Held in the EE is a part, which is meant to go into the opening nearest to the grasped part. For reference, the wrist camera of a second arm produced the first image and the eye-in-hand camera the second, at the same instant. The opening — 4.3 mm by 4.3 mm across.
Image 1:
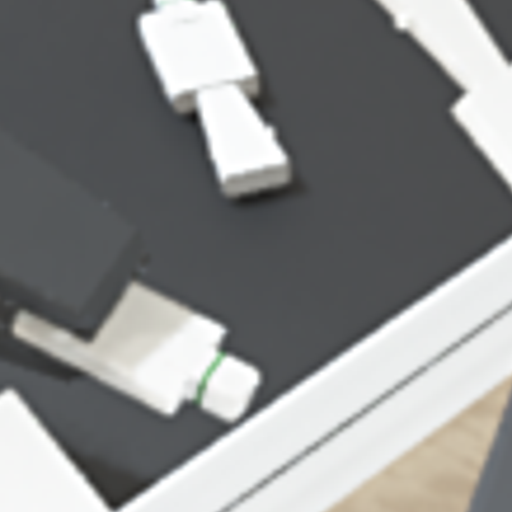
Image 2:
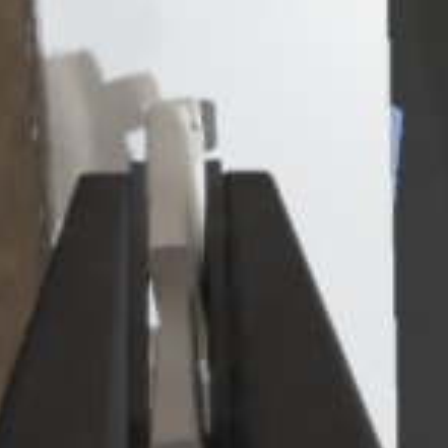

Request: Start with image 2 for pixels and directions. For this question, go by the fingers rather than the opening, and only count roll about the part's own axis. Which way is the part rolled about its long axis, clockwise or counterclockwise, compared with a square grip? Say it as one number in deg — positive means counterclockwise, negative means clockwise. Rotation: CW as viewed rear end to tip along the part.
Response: 8

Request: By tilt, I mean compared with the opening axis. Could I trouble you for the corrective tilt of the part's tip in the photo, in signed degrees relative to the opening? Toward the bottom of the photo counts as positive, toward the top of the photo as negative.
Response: +21°

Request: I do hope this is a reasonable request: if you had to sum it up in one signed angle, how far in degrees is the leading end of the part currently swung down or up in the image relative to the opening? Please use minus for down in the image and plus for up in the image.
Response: +21°

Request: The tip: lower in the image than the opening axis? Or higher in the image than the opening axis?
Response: higher

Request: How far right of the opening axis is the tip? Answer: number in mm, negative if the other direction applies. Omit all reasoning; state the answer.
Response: -2

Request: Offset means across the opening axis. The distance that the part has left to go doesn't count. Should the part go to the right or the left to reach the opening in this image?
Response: The right

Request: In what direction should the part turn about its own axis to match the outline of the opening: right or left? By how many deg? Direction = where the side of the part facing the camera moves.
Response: right, 8 degrees

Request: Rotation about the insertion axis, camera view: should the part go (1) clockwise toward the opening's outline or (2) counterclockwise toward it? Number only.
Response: 1

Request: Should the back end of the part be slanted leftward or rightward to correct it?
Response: It should be slanted rightward.
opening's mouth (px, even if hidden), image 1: [266, 436]
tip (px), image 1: [246, 397]
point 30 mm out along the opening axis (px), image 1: [65, 185]
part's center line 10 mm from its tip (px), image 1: [152, 348]
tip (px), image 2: [174, 119]
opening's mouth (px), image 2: [189, 127]
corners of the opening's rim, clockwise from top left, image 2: [160, 103], [215, 97], [218, 151], [163, 157]
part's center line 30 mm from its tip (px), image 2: [180, 388]
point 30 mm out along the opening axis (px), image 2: [288, 242]
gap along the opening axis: 4 mm
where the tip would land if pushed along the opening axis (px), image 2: [162, 105]
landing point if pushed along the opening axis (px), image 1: [274, 433]
